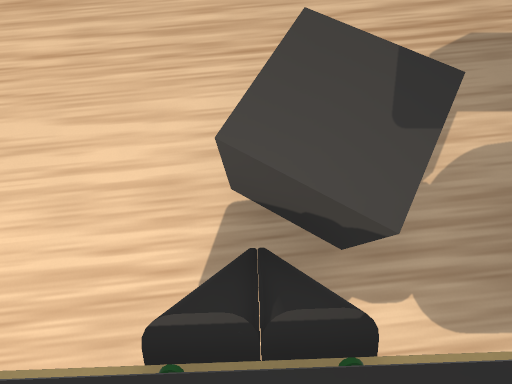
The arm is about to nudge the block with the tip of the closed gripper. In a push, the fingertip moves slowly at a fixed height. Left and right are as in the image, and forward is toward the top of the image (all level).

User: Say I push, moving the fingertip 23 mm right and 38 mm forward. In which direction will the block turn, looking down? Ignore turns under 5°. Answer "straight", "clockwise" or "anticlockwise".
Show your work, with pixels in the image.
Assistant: The push goes from (257, 266) to (308, 180).
In the image, it goes mostly up.
The center of mass is at (325, 142). Projected to the push's height, it's at (318, 155).
The push's line passes through the center of mass.
Pushing up, through the center of mass, slides it with almost no turn.
Answer: straight
